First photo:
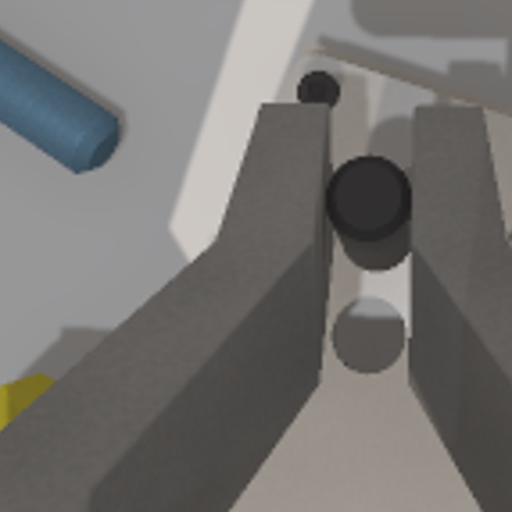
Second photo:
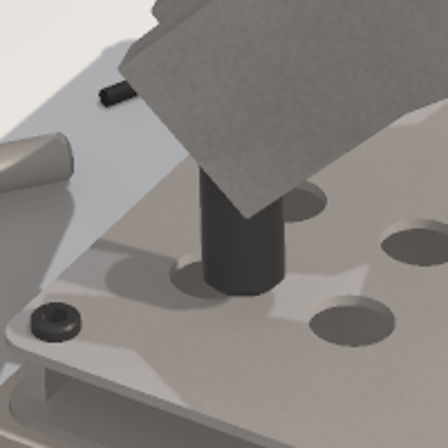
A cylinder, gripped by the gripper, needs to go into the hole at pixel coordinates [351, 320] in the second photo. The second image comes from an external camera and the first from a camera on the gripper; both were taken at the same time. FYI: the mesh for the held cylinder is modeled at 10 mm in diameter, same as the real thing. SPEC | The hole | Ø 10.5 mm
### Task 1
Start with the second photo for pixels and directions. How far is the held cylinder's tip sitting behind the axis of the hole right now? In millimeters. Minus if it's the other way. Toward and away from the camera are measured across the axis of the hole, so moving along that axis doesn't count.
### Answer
3

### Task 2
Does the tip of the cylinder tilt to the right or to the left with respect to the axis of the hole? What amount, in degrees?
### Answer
right, 2°

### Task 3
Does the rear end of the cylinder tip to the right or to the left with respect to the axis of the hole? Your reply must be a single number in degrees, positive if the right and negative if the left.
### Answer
-2

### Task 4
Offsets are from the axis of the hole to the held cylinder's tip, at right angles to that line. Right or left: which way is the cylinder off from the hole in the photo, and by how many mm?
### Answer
Left, 13 mm

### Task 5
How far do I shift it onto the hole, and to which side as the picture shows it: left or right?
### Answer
13 mm to the right

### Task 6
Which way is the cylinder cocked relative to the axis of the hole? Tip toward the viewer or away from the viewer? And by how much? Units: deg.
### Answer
toward, 9°

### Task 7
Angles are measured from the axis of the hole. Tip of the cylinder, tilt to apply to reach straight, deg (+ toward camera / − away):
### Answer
-9°
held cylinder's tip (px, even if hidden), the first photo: (377, 236)
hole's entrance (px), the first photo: (368, 335)
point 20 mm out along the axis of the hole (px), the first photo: (339, 334)
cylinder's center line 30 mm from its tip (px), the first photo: (369, 203)
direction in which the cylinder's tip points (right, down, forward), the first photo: [-0.03, 0.31, 0.95]
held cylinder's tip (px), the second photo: (243, 283)
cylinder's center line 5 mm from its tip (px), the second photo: (243, 245)
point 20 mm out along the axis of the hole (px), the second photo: (358, 179)
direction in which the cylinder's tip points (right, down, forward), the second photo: [0.06, 0.90, 0.44]
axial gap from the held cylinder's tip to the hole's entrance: 3 mm
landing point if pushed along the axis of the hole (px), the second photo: (243, 301)
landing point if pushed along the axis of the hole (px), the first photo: (381, 238)
